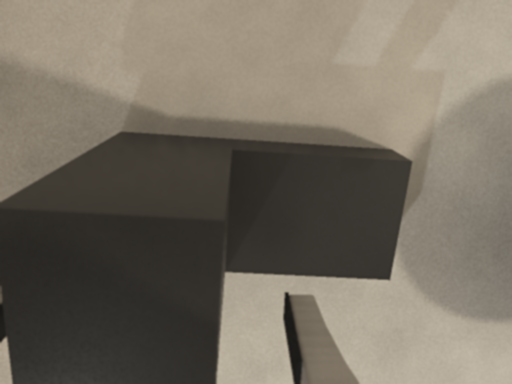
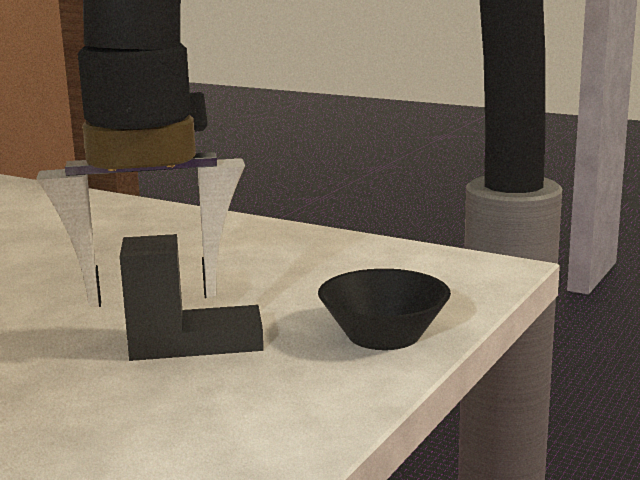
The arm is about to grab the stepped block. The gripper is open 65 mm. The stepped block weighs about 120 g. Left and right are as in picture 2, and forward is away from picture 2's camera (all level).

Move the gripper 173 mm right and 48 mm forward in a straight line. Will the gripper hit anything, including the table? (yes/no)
yes
